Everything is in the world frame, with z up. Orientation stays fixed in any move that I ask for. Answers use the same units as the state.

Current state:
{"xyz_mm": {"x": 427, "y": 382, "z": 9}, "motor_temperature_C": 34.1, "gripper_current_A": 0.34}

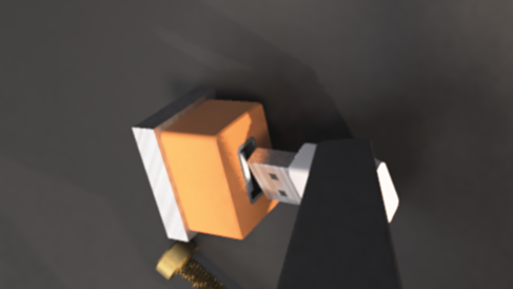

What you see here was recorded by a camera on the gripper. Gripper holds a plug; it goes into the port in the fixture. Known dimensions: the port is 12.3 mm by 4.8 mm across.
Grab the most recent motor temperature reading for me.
34.1 C
